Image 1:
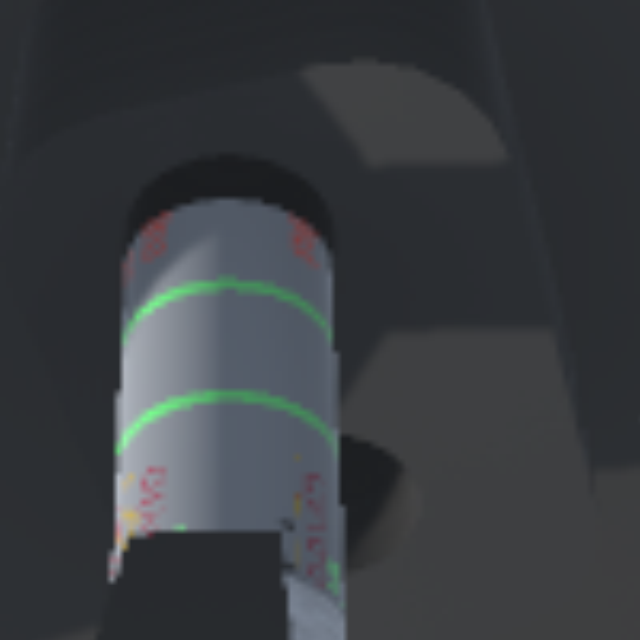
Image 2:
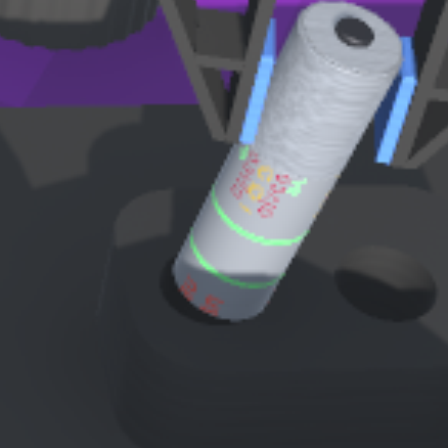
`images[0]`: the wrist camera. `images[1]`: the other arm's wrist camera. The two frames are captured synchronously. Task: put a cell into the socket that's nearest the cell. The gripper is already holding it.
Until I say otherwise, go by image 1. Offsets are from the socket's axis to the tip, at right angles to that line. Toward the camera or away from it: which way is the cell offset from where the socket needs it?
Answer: Away
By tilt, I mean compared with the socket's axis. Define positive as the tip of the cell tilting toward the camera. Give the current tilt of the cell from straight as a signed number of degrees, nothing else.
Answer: 9.7
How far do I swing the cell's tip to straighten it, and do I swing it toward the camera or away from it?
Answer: 9.7°, away from the camera
